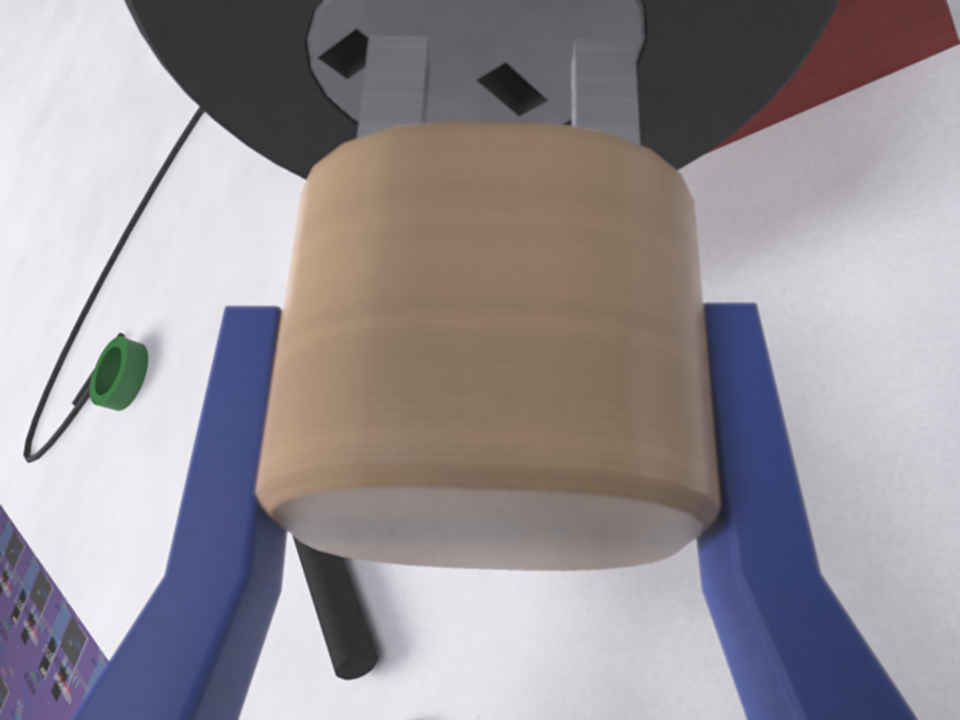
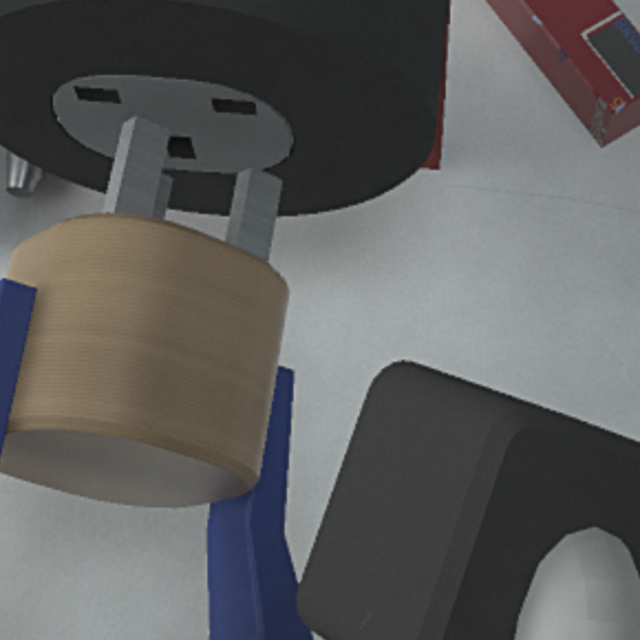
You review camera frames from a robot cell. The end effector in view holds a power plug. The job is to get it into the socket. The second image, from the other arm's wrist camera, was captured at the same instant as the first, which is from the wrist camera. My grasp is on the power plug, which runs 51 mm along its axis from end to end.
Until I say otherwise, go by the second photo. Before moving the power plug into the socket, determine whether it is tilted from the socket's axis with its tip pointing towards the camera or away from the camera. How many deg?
Away, 1°
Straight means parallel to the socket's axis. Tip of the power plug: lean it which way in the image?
Left
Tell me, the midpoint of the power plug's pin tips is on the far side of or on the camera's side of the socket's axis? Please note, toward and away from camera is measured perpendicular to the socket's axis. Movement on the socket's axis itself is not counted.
Far side
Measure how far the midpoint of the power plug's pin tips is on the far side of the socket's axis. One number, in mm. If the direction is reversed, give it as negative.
4
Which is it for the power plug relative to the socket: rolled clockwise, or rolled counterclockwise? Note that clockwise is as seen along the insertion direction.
Clockwise
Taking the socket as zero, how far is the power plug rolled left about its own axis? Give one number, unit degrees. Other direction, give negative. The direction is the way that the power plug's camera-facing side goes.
-39
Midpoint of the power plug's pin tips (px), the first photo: (500, 107)
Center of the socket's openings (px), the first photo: (474, 56)
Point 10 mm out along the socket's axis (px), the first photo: (473, 123)
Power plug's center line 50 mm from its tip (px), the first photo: (486, 523)
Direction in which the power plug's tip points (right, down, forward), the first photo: [0.04, -0.92, 0.39]
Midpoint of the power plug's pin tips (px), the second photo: (174, 166)
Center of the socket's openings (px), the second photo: (173, 127)
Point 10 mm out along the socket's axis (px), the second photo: (163, 182)
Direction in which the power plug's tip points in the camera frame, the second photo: [0.11, -0.87, 0.48]
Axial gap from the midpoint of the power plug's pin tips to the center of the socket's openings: 5 mm
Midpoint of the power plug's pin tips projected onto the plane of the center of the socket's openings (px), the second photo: (179, 139)
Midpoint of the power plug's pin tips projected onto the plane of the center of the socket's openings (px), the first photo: (500, 76)
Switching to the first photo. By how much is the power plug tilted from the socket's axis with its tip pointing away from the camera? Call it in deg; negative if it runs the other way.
0
